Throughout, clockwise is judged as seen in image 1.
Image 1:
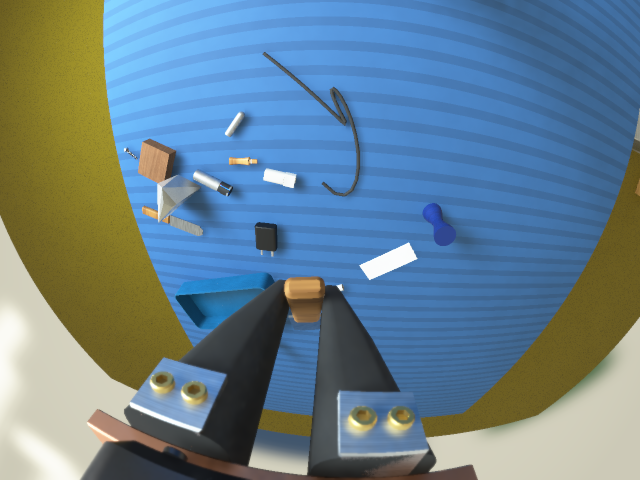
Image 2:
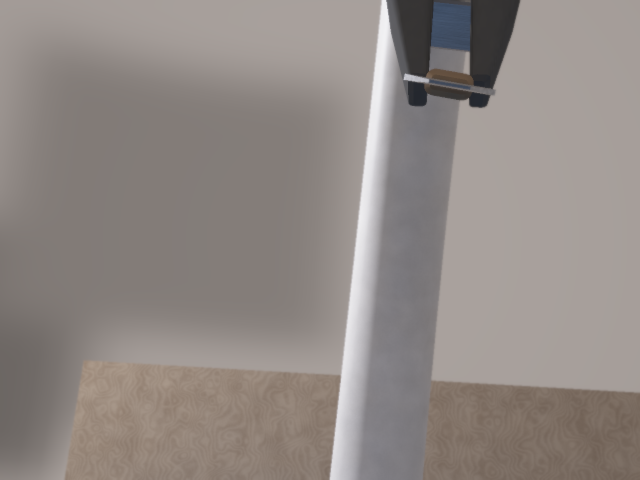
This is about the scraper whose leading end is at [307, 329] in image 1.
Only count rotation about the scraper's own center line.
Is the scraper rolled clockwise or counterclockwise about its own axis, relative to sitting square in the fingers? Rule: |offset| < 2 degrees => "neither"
counterclockwise

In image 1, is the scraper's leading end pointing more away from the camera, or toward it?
away
